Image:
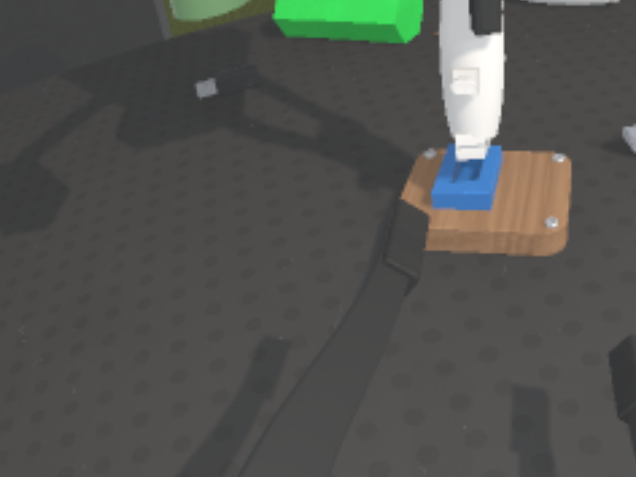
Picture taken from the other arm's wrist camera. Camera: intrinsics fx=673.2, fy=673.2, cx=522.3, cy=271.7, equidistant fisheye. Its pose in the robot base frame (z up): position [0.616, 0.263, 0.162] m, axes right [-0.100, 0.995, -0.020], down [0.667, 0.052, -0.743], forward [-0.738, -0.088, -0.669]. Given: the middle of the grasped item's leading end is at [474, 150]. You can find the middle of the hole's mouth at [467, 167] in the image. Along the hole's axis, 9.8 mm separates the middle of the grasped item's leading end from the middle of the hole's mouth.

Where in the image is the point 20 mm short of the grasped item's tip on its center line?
[473, 100]
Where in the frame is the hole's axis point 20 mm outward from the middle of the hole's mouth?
[464, 122]
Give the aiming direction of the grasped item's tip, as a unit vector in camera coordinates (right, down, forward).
[0.00, 0.86, 0.51]
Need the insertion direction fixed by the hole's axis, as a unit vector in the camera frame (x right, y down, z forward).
[0.02, 0.74, 0.67]
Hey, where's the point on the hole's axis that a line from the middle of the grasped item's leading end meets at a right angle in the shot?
[466, 145]
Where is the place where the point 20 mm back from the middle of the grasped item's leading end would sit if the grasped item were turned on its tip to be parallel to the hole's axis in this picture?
[471, 104]
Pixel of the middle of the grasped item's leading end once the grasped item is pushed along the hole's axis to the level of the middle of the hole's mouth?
[476, 172]
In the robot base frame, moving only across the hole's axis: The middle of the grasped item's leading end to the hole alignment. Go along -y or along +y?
-y
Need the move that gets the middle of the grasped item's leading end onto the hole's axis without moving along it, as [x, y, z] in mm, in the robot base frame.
[-3.5, -3.8, 0.0]
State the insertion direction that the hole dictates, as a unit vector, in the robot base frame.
[0.00, 0.00, -1.00]
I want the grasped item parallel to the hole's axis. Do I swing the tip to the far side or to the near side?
far side
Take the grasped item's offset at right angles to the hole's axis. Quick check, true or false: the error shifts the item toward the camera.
True
